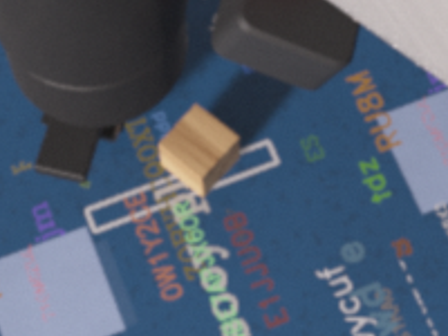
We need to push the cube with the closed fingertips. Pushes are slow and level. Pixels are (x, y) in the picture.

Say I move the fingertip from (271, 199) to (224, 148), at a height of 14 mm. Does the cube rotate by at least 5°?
Yes
